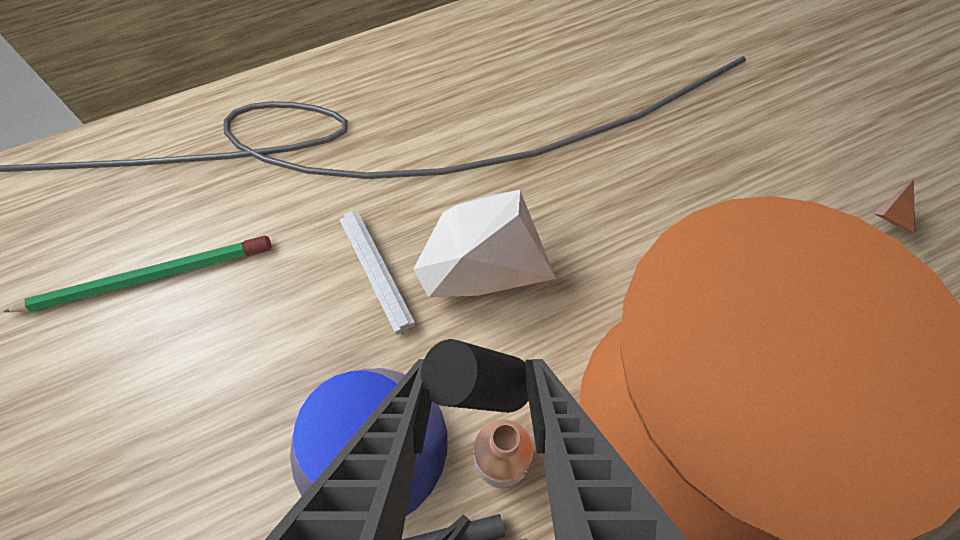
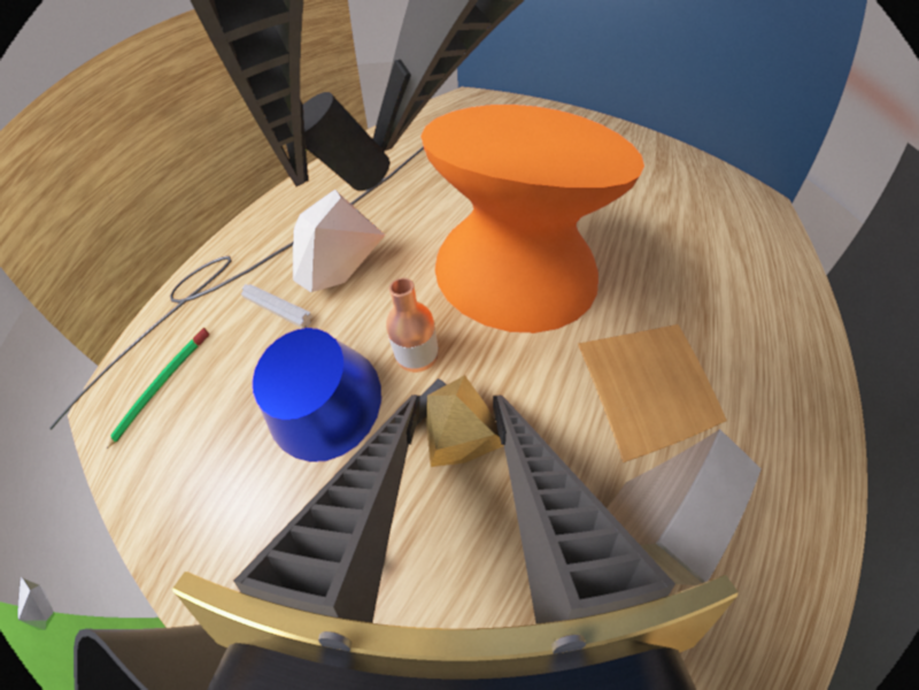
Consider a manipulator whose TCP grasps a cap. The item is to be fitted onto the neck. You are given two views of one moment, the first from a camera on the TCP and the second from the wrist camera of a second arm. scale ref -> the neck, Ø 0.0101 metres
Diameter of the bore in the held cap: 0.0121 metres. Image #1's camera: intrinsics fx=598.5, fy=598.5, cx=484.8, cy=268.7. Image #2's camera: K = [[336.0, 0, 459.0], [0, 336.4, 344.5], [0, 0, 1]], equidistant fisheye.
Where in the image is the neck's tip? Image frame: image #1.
[505, 437]

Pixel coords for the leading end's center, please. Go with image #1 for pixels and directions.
[508, 384]

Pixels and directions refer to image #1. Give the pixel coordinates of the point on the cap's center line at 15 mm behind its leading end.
[480, 378]

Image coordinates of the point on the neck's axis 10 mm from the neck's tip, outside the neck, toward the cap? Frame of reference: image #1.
[506, 431]

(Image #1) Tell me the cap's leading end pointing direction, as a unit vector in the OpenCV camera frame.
[0.48, 0.25, 0.84]

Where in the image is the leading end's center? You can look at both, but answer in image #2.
[370, 171]

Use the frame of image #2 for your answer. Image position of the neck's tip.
[401, 286]

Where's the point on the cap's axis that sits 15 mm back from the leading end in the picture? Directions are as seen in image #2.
[341, 144]

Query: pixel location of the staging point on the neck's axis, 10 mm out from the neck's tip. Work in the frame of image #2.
[397, 268]

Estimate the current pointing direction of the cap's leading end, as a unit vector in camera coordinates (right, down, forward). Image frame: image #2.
[0.33, 0.14, 0.93]

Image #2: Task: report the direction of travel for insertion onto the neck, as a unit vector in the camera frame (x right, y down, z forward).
[0.02, 0.55, 0.83]

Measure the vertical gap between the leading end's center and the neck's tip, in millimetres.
48.4 mm

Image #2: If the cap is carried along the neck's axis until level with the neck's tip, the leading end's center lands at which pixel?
[394, 279]

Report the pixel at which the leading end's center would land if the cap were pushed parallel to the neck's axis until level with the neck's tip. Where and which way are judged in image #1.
[503, 422]

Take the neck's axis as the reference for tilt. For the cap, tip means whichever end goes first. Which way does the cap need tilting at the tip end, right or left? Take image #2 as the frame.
Left

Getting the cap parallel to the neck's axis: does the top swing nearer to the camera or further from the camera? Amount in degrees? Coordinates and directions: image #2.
Further, 19 deg

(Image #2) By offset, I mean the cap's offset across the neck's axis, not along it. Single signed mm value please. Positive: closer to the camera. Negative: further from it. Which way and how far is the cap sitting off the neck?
-4.6
